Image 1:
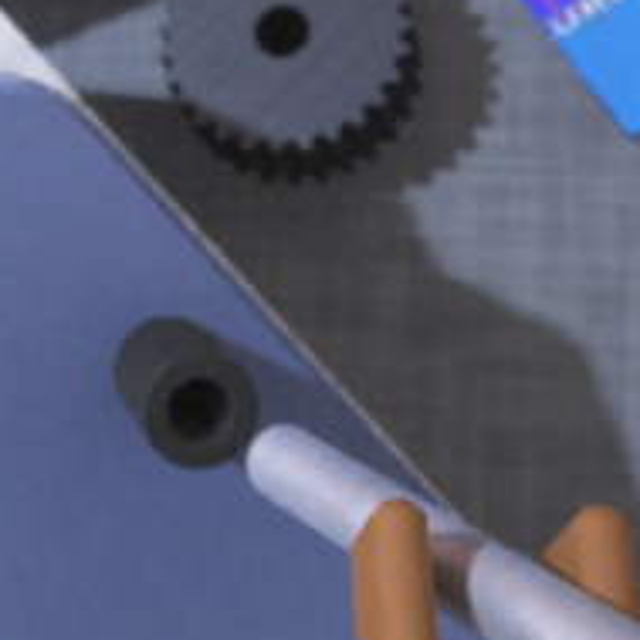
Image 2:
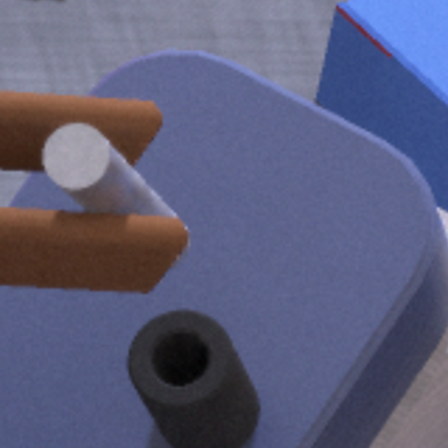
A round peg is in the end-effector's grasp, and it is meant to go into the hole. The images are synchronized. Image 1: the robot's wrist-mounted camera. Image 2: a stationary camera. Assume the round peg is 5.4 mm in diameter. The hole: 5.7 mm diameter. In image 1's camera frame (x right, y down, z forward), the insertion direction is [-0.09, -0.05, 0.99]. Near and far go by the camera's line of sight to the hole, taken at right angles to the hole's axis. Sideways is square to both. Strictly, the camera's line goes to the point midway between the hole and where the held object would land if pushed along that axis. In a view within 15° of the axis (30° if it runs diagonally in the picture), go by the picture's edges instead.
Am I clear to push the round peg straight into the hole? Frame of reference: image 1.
Not yet. Tilt the round peg's tail end 13.5° to the left, pivoting on its leading end. Shift the round peg 3.7 mm toward the bottom of the picture. Then slide it straight in.
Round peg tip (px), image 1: (281, 461)
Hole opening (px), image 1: (200, 411)
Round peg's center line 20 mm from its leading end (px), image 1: (429, 553)
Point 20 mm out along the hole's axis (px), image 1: (251, 477)
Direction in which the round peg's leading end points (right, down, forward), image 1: [-0.32, -0.07, 0.95]
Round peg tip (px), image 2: (160, 241)
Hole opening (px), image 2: (179, 358)
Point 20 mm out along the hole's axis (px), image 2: (139, 284)
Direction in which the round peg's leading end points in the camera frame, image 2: [0.29, 0.18, 0.94]
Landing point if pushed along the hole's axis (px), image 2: (216, 349)
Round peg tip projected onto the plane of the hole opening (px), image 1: (202, 369)
